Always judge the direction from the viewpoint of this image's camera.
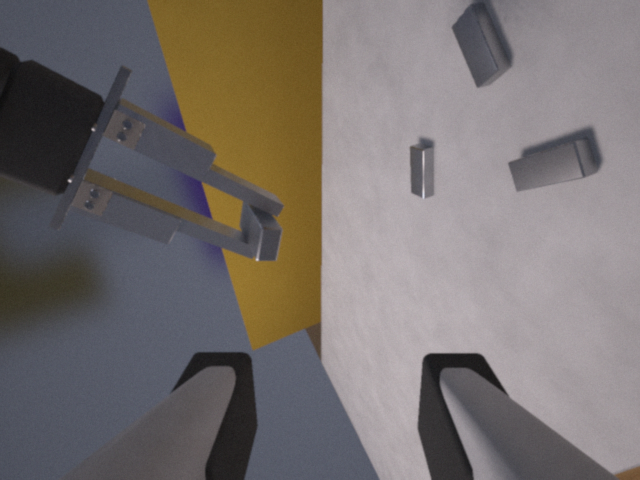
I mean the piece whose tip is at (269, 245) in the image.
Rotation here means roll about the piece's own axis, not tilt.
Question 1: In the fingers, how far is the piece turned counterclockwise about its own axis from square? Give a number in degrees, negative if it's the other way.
21
